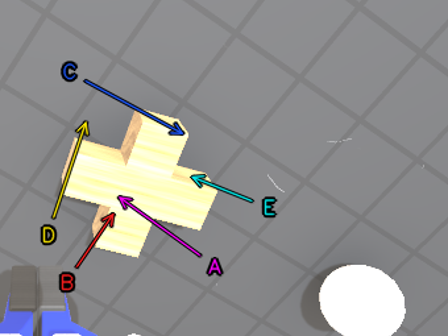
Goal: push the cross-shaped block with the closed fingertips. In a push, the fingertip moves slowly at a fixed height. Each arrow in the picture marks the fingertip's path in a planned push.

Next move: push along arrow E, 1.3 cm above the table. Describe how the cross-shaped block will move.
It slides, and turns counterclockwise by about 10° (seen from above).
